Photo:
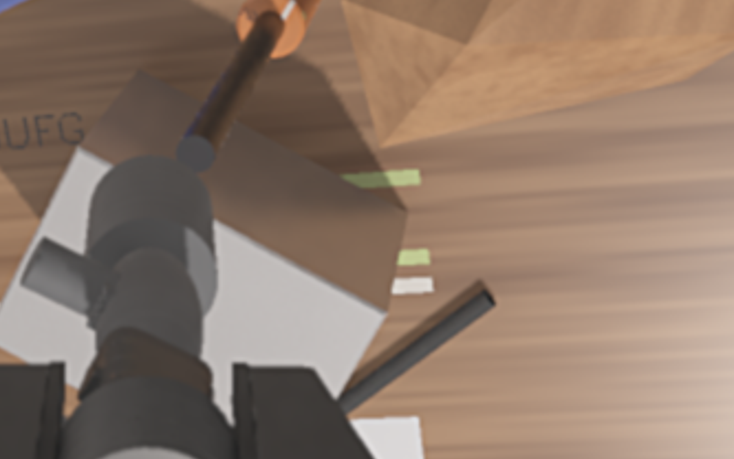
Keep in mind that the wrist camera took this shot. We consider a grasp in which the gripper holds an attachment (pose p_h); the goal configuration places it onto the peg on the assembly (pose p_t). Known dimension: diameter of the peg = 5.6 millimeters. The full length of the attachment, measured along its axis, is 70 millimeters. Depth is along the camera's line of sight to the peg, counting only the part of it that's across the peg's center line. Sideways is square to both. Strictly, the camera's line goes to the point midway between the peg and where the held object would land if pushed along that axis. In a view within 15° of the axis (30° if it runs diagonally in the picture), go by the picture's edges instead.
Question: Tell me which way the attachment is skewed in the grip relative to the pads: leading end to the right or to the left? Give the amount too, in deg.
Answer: 0°
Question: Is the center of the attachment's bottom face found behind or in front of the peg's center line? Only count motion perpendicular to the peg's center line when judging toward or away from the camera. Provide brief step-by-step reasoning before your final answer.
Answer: Leading end at (150, 212), peg at (195, 154)
Gap along the axis ≈ 30.0 mm
Pushed straight on, it lands at (197, 133)
Its miss has a component of 19.2 px toward the viewer
Scale that way ≈ 6.64 px/mm
Offset = 19.2 / 6.64 = 2.9 mm
So: In front
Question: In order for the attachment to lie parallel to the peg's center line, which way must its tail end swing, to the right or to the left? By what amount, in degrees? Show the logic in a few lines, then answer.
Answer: Leading end at (150, 212)
50 mm back along its center line: (148, 409)
If it were straight, that would be at (35, 404)
The difference has a component of 98.9 px to the right
At about 10.57 px/mm, that's 98.9 / 10.57 = 9.4 mm
Its tail end leans asin(9.4 / 50) = 11° that way, so its leading end points to the left
So: Left, 11°
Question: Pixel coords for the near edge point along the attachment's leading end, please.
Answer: (179, 160)
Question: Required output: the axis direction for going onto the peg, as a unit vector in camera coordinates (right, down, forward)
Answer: [0.19, -0.30, 0.93]
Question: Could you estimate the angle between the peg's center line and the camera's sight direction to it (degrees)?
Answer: 23°
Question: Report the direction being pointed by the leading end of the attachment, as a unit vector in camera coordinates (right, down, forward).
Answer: [-0.03, -0.31, 0.95]
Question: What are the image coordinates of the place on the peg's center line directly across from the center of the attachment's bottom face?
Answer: (147, 235)
